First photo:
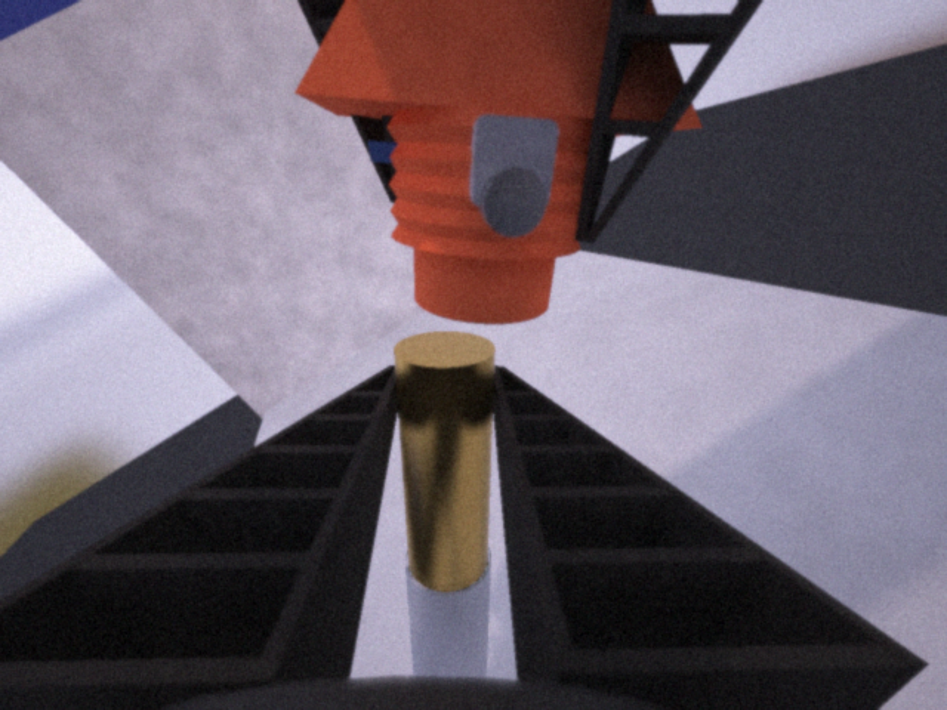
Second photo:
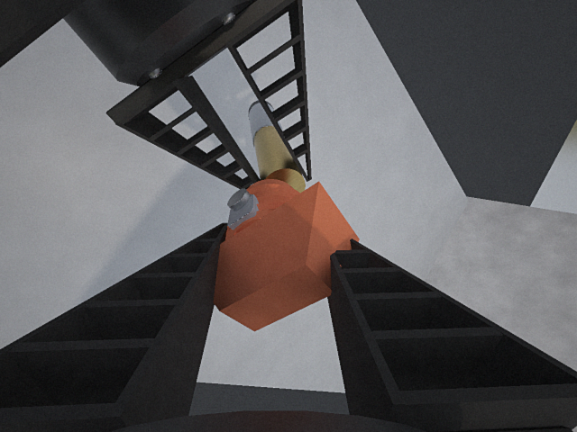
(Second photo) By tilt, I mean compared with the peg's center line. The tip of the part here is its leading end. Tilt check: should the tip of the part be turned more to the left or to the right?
left
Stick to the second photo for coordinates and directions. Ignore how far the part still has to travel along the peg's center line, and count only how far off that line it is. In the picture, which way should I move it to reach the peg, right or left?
right
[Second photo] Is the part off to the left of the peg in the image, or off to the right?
It's off to the left.
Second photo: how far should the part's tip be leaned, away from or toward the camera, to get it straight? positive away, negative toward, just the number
-4°
